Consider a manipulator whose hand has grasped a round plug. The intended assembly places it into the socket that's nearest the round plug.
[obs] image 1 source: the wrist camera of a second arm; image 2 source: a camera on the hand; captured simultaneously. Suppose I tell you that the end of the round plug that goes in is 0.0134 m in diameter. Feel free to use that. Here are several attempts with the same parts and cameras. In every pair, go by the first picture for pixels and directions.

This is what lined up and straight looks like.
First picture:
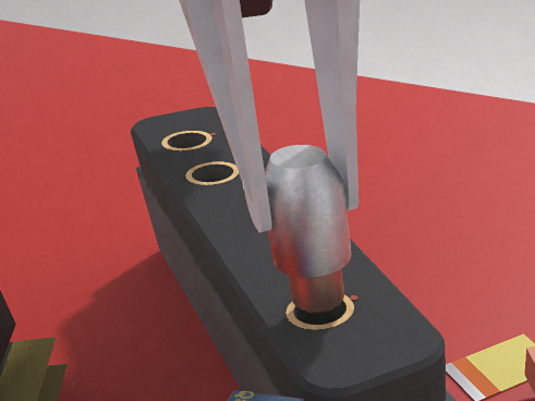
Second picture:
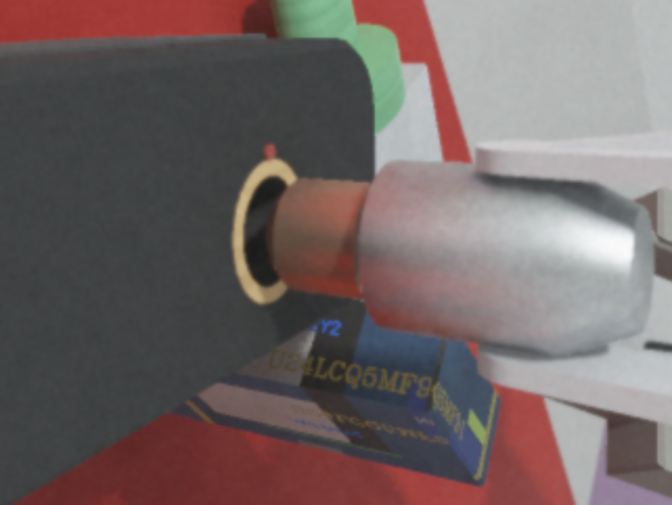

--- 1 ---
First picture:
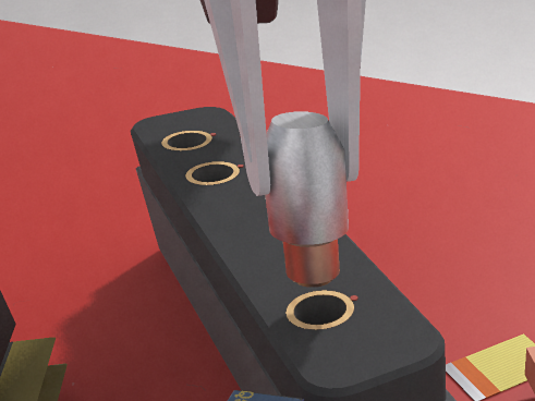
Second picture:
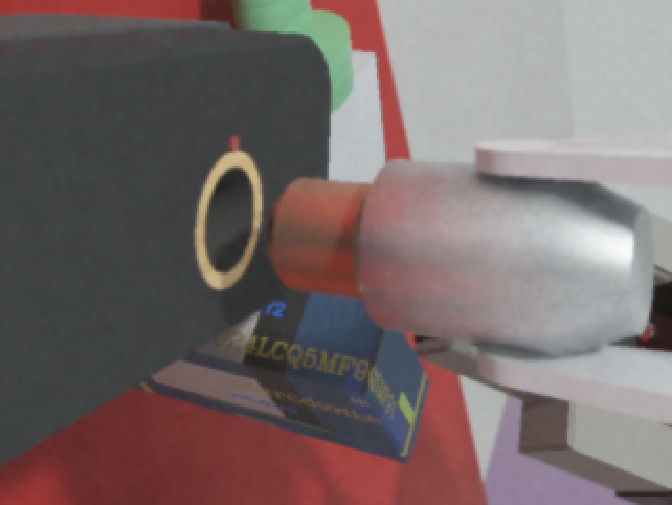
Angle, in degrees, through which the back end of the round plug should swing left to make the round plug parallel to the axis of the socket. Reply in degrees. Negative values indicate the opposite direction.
3
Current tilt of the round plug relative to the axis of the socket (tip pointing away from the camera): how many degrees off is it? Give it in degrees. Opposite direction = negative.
-4
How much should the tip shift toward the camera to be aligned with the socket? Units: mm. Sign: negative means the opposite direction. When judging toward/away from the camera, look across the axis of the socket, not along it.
1.7
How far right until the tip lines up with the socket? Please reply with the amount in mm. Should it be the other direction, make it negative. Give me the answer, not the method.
0.5
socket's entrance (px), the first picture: (320, 309)

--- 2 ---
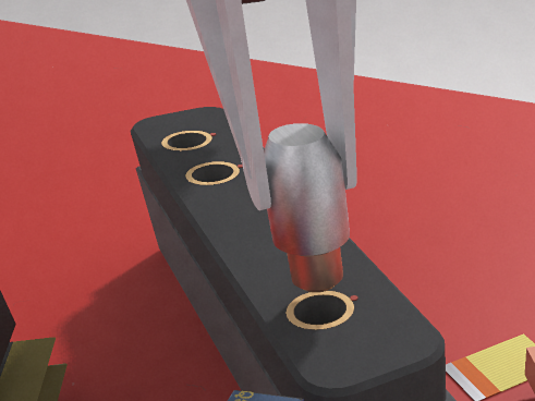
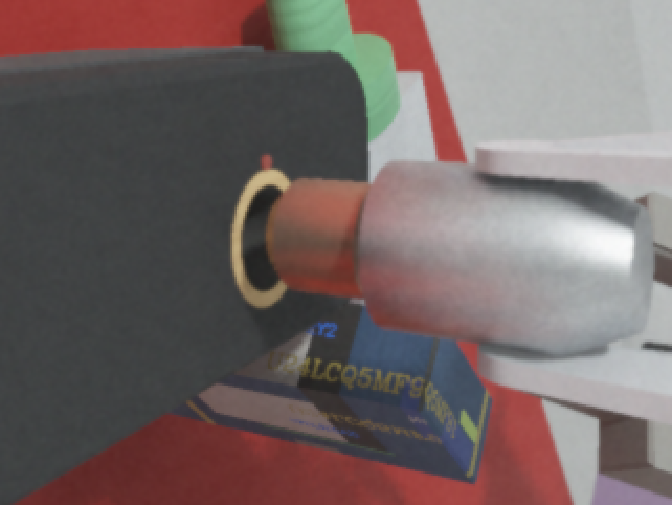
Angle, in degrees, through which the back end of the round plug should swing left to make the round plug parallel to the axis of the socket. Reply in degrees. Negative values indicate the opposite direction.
0
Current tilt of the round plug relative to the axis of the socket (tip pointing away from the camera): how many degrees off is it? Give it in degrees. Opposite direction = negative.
0
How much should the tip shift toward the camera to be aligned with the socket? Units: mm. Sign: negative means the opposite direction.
4.9
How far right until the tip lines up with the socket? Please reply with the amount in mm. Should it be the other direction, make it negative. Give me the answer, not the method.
-0.5
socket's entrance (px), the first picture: (320, 309)
